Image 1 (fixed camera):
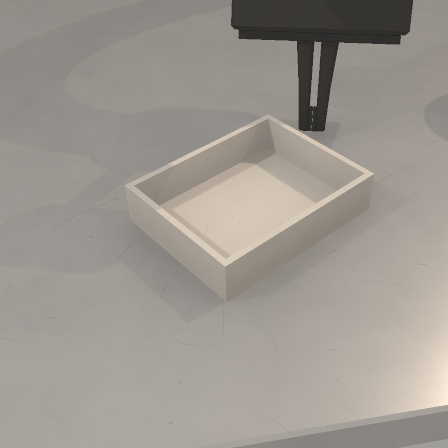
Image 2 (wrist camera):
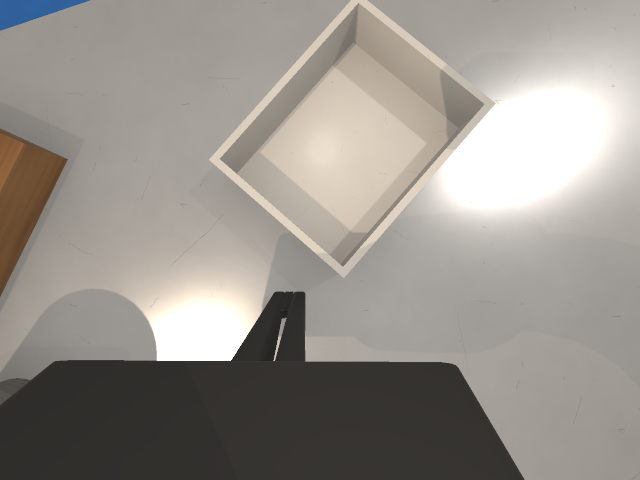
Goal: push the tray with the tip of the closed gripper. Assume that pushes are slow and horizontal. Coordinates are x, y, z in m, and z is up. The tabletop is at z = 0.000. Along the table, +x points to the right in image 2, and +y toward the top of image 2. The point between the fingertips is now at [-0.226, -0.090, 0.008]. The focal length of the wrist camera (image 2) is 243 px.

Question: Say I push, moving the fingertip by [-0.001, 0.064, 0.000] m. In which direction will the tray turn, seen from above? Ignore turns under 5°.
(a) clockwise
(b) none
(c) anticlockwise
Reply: a

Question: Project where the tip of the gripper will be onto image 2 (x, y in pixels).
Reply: [287, 186]

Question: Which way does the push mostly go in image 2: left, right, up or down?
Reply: up

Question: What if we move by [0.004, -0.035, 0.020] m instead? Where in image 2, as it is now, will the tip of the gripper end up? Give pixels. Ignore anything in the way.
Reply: [290, 373]

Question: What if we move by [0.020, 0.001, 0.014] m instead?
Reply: [323, 297]
